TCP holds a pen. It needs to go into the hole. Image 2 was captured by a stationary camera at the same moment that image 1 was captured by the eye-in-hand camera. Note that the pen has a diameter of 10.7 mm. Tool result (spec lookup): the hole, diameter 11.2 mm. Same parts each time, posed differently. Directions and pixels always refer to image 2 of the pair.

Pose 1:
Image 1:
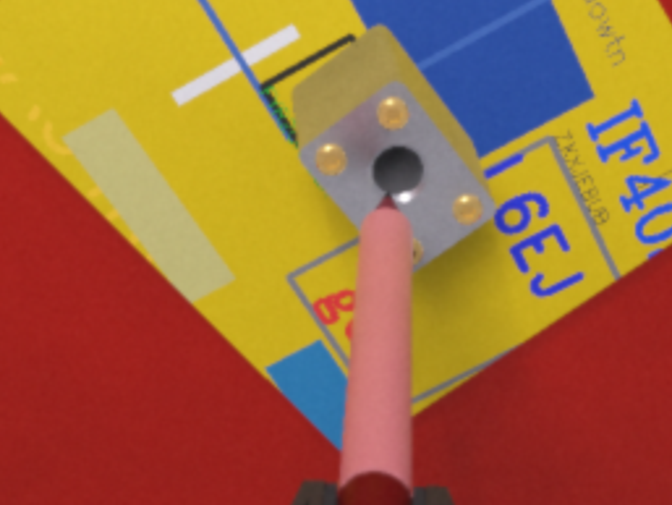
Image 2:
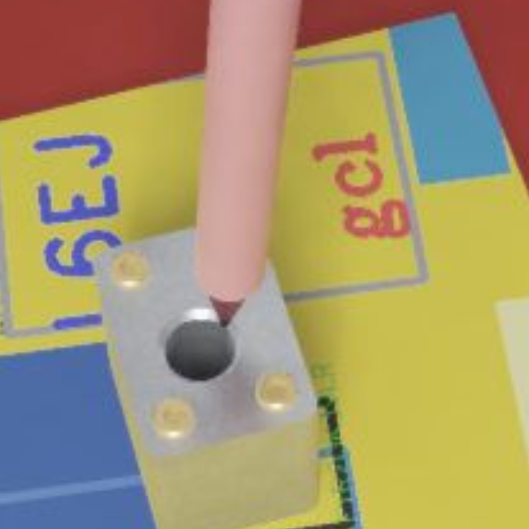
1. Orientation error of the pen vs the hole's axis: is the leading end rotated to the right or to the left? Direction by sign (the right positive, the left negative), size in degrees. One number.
-4

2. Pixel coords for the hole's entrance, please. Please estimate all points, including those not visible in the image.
(199, 346)

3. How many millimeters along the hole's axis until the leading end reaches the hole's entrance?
0.2 mm

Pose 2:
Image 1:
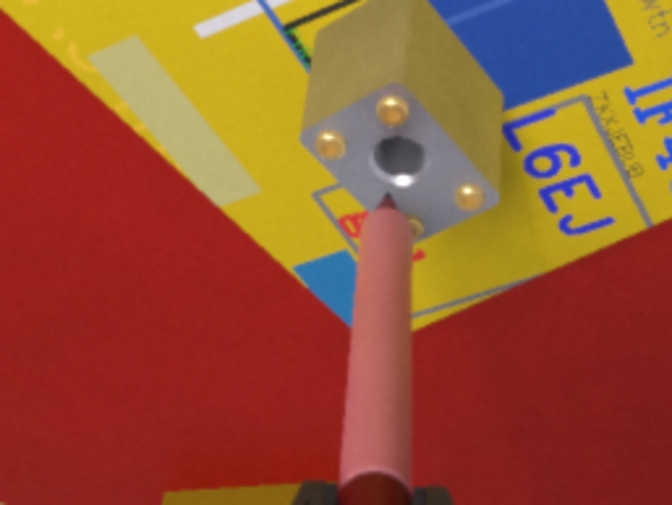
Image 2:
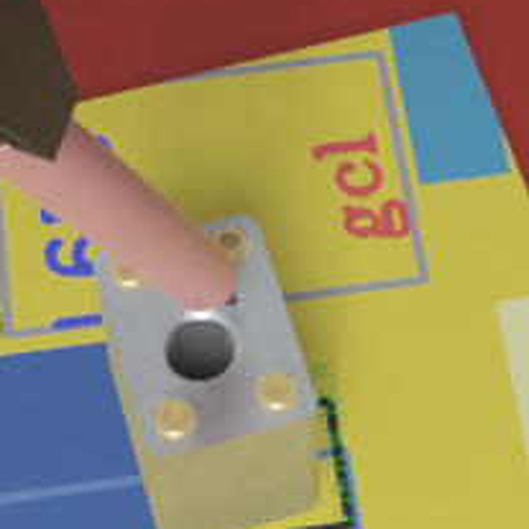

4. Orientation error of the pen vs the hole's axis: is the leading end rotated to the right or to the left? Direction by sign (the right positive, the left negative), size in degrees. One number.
+12

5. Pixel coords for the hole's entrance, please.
(199, 346)

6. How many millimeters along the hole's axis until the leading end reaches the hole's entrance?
1.3 mm

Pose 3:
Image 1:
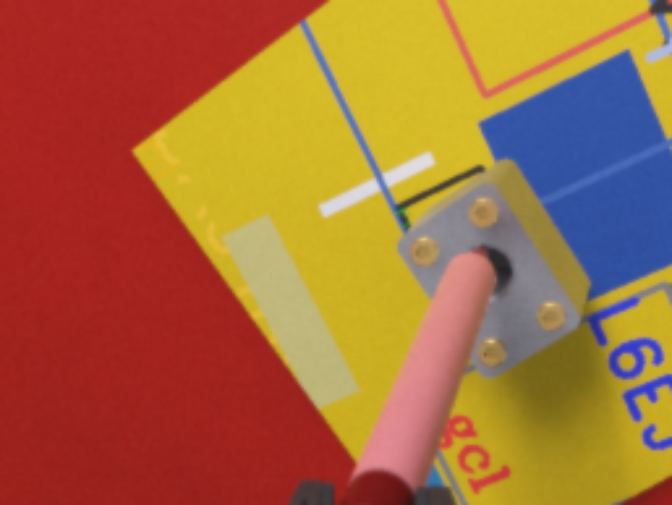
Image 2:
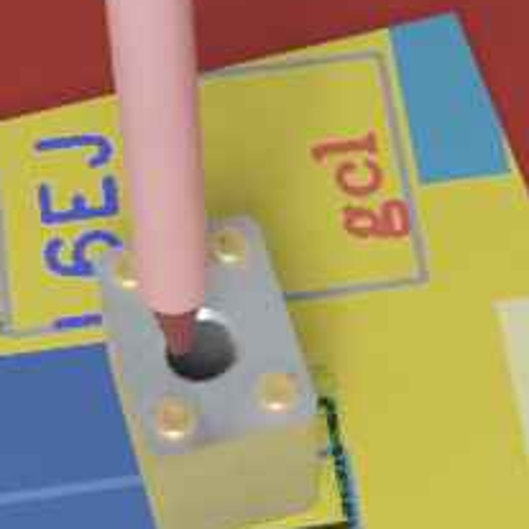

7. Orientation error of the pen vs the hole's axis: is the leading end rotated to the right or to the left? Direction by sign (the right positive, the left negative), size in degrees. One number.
-1

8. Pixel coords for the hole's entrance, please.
(199, 346)

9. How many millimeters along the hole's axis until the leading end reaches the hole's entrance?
6.4 mm

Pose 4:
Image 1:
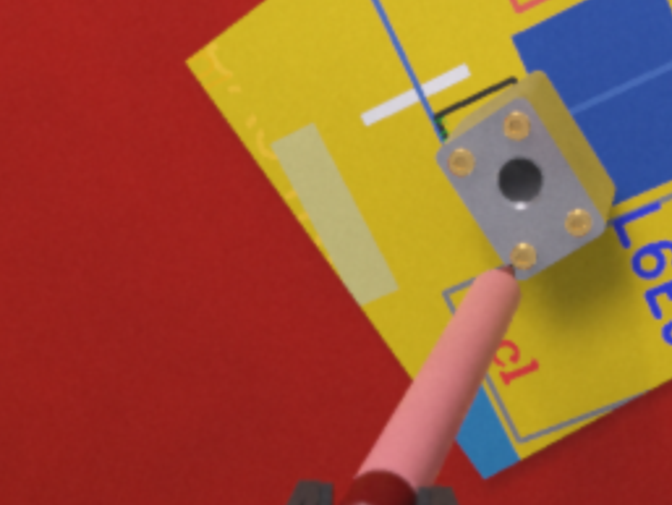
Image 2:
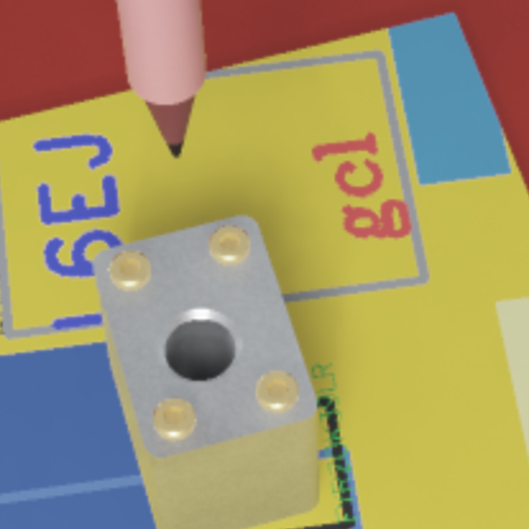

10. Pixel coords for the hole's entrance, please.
(199, 346)

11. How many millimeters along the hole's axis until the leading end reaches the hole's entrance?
40.7 mm
